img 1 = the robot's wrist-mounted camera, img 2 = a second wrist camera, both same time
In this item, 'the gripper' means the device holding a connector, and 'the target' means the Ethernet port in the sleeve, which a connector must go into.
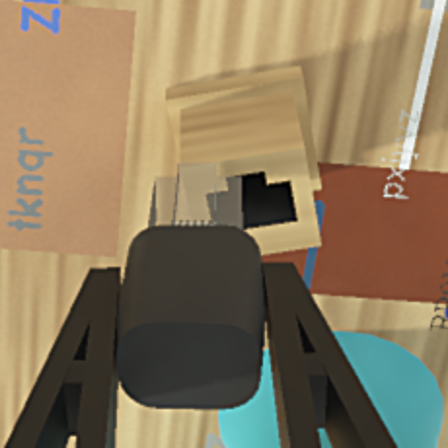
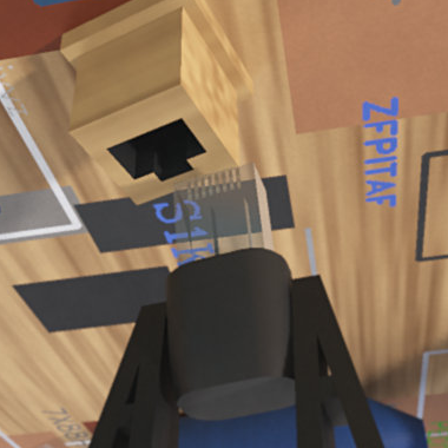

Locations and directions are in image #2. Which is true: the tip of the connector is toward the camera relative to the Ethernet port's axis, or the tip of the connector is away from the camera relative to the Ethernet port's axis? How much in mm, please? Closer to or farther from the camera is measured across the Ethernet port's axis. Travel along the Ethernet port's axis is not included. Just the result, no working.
2.2 mm away
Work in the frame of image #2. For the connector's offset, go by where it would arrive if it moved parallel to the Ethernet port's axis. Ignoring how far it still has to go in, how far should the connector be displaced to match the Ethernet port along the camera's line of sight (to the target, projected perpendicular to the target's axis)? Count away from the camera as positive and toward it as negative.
-2.2 mm
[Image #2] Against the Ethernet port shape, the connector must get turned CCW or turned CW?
CCW
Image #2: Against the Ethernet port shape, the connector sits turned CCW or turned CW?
CW
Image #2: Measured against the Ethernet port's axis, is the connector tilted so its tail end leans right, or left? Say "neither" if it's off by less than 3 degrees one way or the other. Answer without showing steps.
right
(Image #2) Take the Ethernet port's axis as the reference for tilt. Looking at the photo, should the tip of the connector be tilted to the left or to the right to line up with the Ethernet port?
To the right.
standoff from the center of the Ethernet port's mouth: 4.4 mm
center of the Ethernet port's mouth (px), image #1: (252, 207)
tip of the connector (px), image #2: (219, 185)
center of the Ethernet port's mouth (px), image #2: (156, 150)
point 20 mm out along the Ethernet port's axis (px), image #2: (151, 265)
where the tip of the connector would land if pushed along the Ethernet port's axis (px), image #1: (198, 178)
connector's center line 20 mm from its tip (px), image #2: (232, 309)
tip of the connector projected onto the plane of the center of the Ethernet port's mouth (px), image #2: (219, 163)
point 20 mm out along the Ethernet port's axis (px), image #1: (263, 308)
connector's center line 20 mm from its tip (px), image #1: (193, 290)
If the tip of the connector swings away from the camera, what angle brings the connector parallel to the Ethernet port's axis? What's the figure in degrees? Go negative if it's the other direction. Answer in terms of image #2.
3.3
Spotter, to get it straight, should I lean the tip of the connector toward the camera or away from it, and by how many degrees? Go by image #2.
Away from the camera, 3.3°
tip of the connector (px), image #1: (198, 197)
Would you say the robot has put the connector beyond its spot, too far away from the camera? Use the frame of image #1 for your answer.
No
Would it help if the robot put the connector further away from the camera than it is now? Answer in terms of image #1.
Yes
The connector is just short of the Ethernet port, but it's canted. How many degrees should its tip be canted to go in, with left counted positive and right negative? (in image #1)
+2.2°
